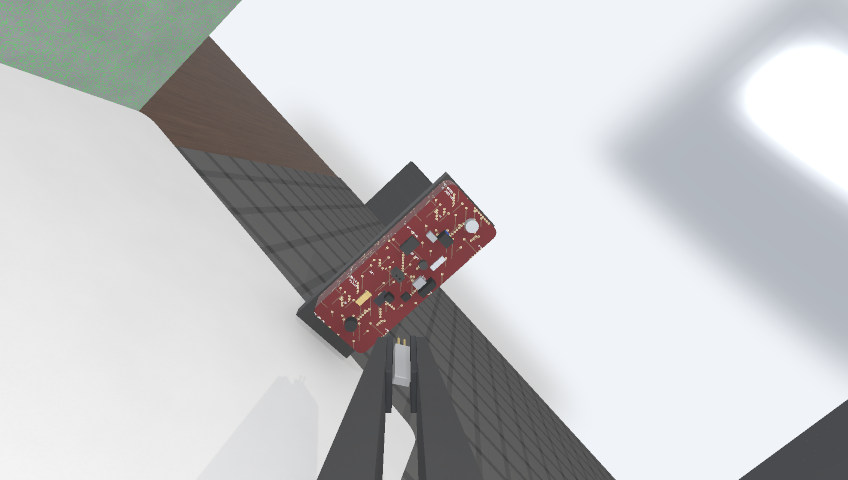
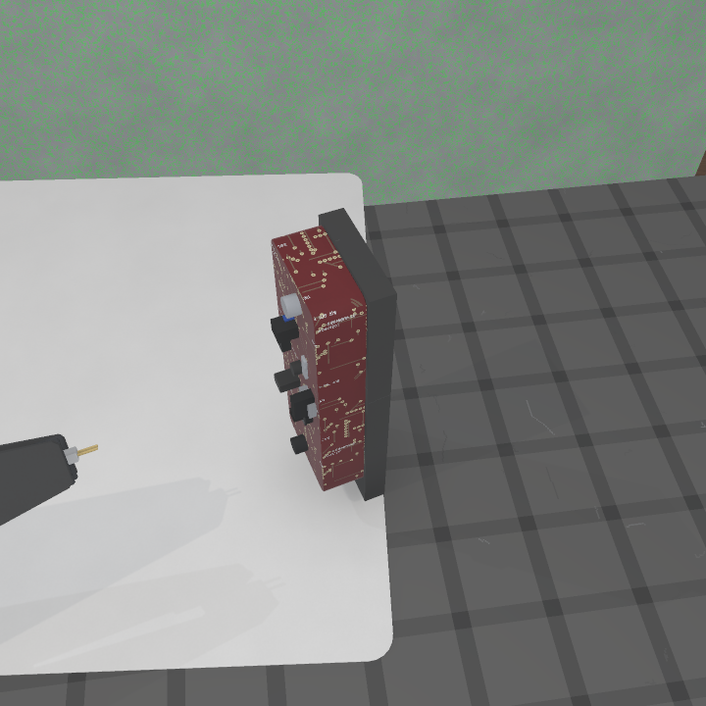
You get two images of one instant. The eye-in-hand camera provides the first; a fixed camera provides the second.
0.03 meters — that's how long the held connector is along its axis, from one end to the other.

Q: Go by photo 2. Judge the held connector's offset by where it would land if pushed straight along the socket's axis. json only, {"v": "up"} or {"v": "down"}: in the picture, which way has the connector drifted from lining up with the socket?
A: {"v": "down"}

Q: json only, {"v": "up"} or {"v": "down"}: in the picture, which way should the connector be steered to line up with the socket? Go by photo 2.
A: {"v": "up"}

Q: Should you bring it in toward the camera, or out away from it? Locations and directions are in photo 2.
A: In toward the camera

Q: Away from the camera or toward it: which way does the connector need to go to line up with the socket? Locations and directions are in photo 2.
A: toward

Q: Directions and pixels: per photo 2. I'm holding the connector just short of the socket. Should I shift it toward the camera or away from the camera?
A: I should shift it toward the camera.
